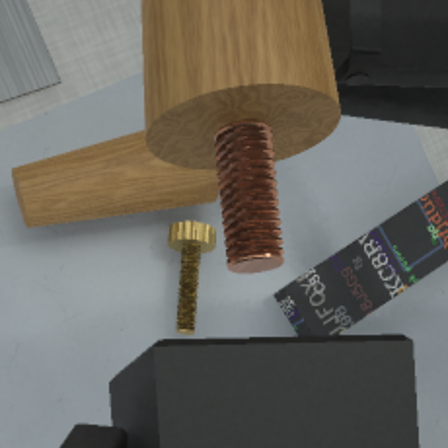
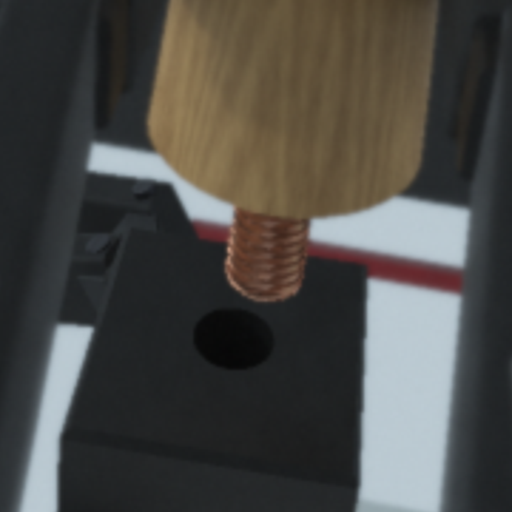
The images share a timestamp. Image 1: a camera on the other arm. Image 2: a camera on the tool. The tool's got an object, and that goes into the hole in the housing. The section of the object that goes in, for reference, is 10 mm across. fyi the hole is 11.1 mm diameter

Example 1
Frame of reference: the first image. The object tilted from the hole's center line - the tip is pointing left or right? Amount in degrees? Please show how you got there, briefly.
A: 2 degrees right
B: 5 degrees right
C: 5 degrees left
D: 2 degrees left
Tip at x=256, y=266
30 mm back along its center line: x=237, y=84
If it were straight, that would be at x=244, y=83
The difference has a component of 6.5 px left
At about 6.07 px/mm, that's 6.5 / 6.07 = 1.1 mm
Its rear end leans asin(1.1 / 30) = 2° that way, so its tip points right
Final answer: A
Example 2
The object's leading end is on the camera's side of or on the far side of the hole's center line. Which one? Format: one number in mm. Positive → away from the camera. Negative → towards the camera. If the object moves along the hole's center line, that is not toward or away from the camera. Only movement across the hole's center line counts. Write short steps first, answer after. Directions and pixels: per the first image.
The first image: tip at x=256, y=266, hole at x=245, y=356
The second image: tip at x=263, y=275, hole at x=233, y=338
Let g be the gap along the axis, d the offset away from the first image's camera, and s the offset to the right in the first image
s ≈ 2.8 mm
In the first image it looks 14.7 mm out along the axis: 0.99 g - 0.14 d = 14.7
In the second image it looks 2.9 mm across the axis (right is positive): 0.93 d - 0.38 s = 2.9
Solving: g = 15.5 mm, d = 4.3 mm
Final answer: 4.3
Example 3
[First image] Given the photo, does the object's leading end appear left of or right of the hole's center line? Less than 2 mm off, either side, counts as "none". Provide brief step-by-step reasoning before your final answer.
Tip at x=256, y=266, hole at x=245, y=356
Gap along the axis ≈ 15.4 mm
Pushed straight in, it lands at x=262, y=359
Its miss has a component of 16.8 px right
Scale that way ≈ 6.06 px/mm
Offset = 16.8 / 6.06 = 2.8 mm
Final answer: Right
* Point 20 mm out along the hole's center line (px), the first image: x=236, y=232
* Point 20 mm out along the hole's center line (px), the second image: x=247, y=223
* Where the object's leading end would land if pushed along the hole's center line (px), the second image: x=252, y=364
